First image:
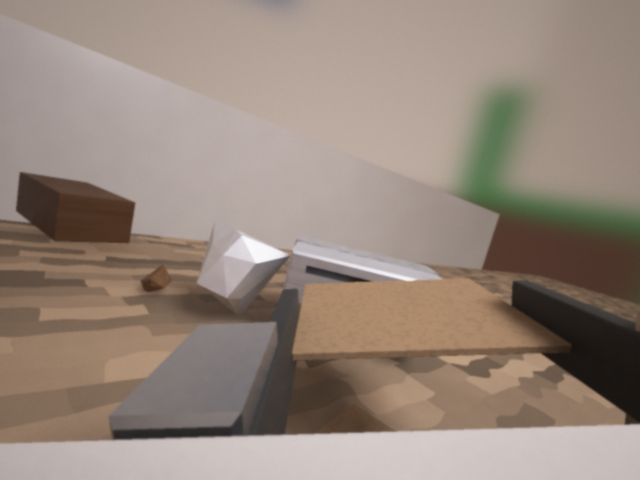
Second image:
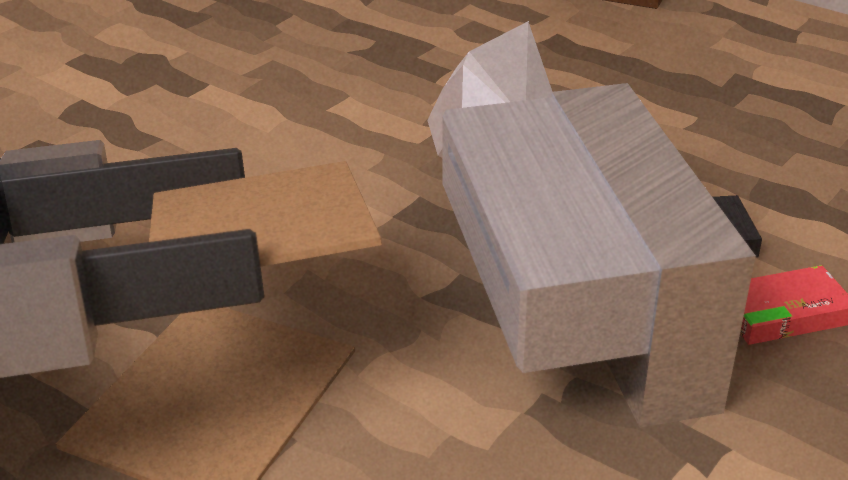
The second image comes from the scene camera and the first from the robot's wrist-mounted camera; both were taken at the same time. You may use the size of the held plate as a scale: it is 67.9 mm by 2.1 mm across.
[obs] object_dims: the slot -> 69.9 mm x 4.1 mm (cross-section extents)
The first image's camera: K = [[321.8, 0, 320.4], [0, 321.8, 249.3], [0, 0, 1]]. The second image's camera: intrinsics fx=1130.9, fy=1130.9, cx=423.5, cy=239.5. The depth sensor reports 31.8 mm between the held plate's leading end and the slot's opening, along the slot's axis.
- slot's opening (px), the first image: (371,284)
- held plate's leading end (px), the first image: (386,283)
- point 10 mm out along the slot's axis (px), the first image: (374,289)
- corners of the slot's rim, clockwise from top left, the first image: (306,265), (436,296), (434,303), (304,272)
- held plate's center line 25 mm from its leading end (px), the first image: (400,305)
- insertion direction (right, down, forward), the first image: [0.01, -0.15, 0.99]
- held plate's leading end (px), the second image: (362,198)
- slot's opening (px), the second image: (475,211)
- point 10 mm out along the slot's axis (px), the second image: (441,216)
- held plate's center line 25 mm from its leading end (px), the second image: (270,214)
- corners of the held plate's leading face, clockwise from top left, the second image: (346,161), (380,235), (381,243), (347,168)
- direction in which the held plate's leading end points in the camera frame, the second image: [0.98, -0.17, 0.14]
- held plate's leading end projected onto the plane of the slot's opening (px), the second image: (475,183)
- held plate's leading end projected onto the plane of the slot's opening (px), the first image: (374,267)
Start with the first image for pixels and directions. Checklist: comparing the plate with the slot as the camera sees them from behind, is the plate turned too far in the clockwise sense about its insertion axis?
No
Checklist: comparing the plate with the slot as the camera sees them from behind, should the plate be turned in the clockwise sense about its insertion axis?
Yes
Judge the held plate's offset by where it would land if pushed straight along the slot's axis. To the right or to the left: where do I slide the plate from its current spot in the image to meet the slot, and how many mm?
To the left, 2 mm
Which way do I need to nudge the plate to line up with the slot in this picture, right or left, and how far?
Left, 2 mm
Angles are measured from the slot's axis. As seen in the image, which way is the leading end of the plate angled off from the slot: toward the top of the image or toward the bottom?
top
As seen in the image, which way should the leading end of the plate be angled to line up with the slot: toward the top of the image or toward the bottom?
bottom
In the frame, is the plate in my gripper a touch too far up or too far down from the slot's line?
up
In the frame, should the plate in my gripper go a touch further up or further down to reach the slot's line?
down
